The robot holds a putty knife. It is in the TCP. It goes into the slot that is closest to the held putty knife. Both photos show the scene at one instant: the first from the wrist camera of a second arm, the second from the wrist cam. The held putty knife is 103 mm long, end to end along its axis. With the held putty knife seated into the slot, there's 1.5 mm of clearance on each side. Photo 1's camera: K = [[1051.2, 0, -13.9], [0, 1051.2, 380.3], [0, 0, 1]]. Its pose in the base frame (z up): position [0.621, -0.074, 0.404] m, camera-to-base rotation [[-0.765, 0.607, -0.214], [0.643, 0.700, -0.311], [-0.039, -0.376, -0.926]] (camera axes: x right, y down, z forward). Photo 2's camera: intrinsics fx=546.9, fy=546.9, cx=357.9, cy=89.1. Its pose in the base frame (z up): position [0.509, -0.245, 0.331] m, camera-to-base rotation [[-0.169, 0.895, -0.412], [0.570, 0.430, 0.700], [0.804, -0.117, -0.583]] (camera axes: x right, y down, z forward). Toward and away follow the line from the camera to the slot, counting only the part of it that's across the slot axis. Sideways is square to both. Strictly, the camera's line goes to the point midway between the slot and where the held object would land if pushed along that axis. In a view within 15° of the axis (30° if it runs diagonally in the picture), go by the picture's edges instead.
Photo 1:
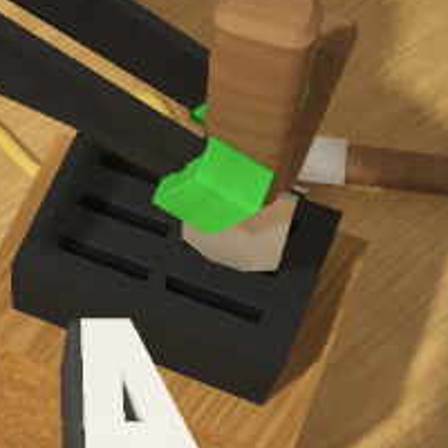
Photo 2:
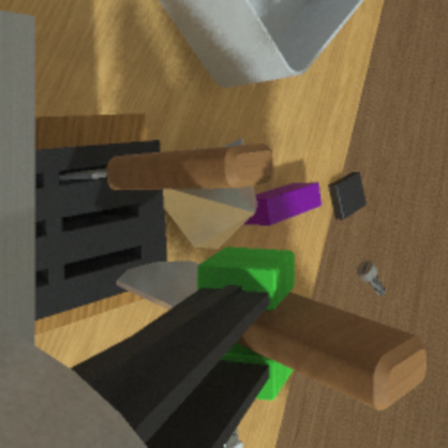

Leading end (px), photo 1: (227, 264)
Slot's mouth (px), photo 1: (213, 298)
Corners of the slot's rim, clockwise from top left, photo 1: (169, 273), (264, 309), (258, 323), (163, 287)
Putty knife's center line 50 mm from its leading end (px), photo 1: (243, 167)
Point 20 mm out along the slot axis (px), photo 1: (226, 263)
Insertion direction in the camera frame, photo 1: [0.04, 0.38, 0.93]
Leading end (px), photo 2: (141, 266)
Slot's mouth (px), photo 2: (105, 261)
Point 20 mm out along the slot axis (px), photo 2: (139, 265)
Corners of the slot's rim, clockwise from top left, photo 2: (64, 264), (141, 245), (142, 258), (65, 279)
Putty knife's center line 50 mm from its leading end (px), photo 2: (240, 306)
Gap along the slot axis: 20.5 mm
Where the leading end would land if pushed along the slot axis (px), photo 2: (107, 262)
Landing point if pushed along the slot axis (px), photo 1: (214, 300)
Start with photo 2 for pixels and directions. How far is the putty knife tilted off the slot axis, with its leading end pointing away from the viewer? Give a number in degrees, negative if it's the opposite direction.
1
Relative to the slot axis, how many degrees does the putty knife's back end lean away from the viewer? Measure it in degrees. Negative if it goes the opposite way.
-1
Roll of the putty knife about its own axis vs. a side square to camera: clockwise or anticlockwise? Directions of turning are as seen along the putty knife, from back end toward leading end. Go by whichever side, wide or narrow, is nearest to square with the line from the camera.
Anticlockwise
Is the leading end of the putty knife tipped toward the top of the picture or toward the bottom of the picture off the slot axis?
Up
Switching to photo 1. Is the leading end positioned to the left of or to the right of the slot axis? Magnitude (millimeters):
Right, 0.5 mm
